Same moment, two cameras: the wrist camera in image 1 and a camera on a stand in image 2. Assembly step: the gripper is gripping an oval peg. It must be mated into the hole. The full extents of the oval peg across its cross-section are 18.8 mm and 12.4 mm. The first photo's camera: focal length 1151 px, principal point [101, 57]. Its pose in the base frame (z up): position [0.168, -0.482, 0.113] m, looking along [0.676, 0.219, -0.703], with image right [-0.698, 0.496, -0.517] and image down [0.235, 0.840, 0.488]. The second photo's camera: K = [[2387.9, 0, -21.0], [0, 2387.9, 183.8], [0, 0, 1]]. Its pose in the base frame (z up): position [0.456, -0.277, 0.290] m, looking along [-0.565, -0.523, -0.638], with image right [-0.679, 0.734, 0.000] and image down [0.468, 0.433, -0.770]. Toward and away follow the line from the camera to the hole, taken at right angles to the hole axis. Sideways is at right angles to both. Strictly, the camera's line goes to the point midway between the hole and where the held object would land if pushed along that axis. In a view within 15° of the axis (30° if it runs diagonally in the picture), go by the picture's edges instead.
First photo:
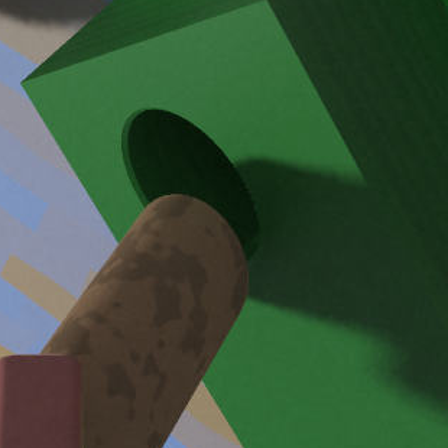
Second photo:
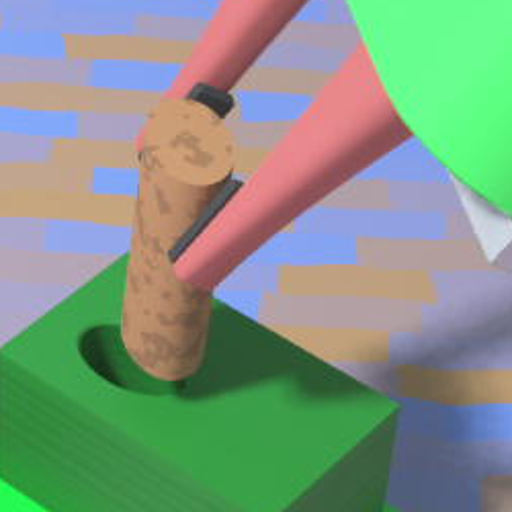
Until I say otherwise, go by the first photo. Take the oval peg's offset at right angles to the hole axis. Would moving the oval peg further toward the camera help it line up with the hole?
Yes
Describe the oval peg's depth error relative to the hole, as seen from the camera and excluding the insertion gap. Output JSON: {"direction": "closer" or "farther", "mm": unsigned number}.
{"direction": "farther", "mm": 1.3}
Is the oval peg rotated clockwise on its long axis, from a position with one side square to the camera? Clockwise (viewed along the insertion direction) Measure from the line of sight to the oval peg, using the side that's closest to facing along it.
no
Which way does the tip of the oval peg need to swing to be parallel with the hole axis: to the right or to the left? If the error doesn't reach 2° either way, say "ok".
right
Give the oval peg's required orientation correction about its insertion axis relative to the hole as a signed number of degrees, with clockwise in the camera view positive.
-38.3°
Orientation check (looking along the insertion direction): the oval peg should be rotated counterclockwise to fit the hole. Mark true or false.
True
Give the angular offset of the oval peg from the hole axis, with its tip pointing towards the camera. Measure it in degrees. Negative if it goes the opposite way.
2.0
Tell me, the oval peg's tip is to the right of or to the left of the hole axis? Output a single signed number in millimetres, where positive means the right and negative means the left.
4.4
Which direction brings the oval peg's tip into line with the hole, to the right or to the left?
left
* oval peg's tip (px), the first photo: [189, 266]
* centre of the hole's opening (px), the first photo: [190, 191]
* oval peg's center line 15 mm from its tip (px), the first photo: [115, 379]
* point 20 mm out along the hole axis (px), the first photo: [85, 320]
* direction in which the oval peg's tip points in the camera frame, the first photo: [0.48, -0.54, 0.69]
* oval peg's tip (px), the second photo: [162, 335]
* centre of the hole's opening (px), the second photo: [133, 357]
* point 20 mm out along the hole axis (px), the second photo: [139, 260]
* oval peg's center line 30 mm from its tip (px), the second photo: [182, 190]
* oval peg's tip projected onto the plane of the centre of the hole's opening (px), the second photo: [160, 367]
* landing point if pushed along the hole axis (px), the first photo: [219, 225]
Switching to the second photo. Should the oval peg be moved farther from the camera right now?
Yes
